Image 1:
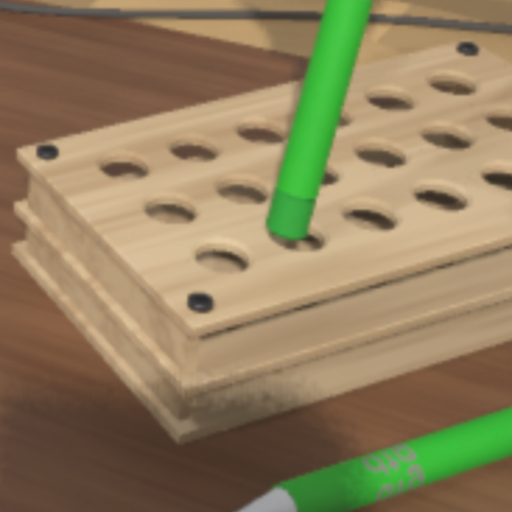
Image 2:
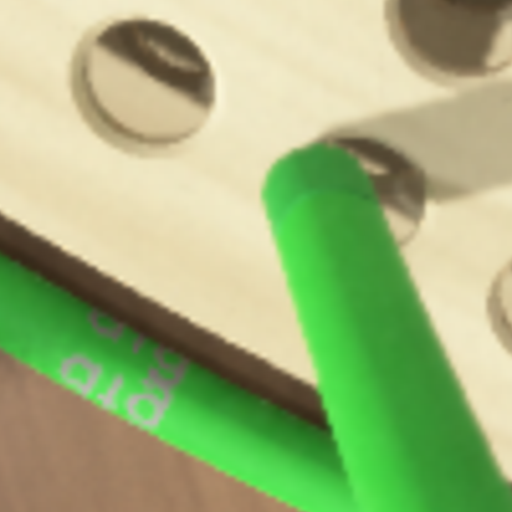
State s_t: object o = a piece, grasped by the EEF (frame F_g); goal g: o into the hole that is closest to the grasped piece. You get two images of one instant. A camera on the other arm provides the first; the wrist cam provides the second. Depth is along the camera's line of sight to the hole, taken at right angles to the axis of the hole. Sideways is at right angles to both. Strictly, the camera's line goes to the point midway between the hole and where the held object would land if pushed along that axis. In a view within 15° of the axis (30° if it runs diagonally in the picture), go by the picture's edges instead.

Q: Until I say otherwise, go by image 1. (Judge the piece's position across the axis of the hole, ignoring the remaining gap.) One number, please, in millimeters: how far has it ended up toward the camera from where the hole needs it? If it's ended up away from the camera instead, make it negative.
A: +2.5 mm
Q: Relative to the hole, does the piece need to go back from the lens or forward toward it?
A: Back from the lens, 2.5 mm.
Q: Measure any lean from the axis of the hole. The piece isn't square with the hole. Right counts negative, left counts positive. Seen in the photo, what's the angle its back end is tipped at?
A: -6°
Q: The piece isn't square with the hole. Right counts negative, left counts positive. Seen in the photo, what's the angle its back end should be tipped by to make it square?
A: 6°
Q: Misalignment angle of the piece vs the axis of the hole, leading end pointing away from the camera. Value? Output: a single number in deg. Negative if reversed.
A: -16
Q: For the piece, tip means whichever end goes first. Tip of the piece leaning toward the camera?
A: Yes
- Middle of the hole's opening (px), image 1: x=297, y=234
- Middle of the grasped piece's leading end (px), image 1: x=284, y=233
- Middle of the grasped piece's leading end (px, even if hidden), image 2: x=314, y=188
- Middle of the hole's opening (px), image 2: x=356, y=203
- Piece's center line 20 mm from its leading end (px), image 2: x=356, y=301
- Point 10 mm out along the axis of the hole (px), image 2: x=340, y=256
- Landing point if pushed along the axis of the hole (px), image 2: x=316, y=182
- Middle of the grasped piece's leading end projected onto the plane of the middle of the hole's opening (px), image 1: x=284, y=237
